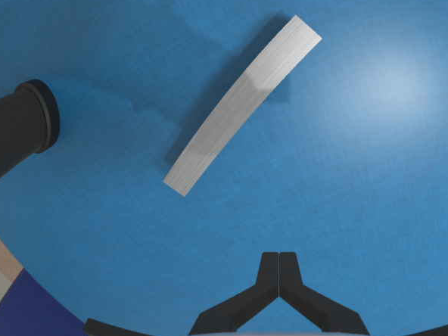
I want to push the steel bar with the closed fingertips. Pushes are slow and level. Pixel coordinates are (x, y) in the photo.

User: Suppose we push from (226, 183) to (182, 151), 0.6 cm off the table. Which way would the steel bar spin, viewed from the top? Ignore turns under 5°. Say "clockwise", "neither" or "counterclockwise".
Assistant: clockwise
